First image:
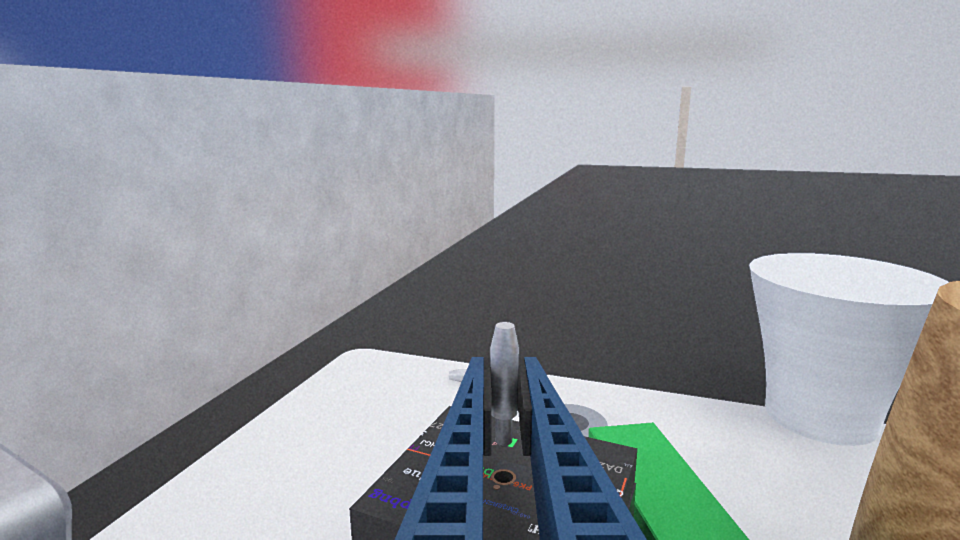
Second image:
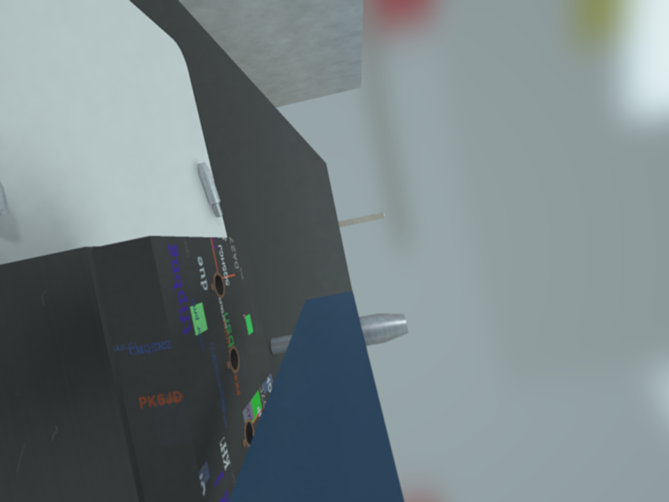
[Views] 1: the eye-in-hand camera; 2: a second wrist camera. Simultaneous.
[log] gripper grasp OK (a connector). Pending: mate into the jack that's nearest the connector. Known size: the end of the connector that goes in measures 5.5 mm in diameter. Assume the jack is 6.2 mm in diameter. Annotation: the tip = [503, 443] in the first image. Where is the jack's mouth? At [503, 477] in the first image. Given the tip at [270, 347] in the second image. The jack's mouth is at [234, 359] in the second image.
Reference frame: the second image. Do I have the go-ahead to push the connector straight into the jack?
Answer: No. Move the connector 1 mm toward the bottom of the picture and 2 mm nearer to the camera. Then push it straight in.
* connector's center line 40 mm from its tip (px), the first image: [504, 326]
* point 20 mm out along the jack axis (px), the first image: [504, 421]
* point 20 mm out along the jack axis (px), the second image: [300, 347]
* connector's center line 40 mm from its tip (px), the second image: [404, 323]
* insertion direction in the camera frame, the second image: [-0.98, 0.19, 0.09]
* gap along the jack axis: 11 mm
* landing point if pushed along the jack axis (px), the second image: [236, 354]
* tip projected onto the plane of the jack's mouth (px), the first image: [503, 472]
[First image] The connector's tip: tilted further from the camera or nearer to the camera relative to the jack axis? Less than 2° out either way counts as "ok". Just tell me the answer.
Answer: ok
